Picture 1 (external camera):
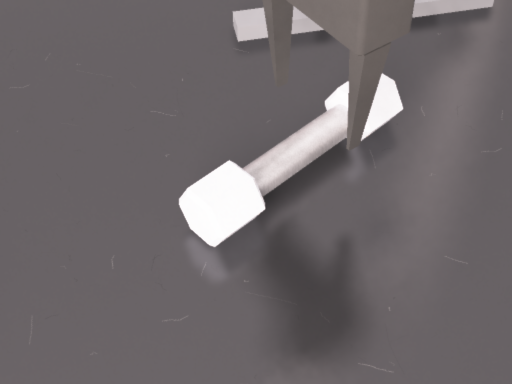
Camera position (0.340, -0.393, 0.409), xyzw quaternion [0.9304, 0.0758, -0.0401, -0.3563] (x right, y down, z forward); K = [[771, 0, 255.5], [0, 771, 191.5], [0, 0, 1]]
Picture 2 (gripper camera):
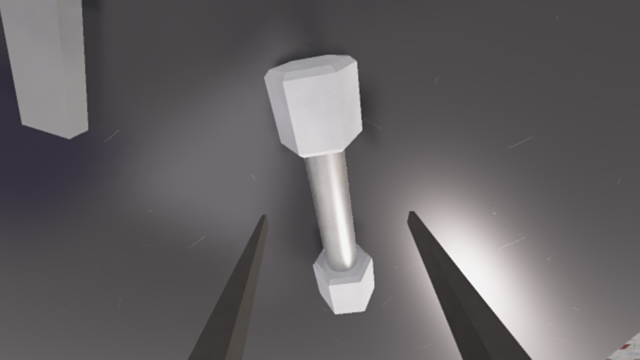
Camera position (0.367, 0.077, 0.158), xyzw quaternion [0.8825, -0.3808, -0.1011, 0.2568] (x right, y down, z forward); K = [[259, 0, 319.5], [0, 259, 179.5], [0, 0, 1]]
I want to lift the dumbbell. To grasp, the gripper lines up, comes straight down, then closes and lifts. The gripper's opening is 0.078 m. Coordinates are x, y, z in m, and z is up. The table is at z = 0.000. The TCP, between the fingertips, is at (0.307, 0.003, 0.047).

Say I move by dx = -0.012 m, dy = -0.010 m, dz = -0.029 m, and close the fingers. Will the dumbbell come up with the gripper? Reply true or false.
true
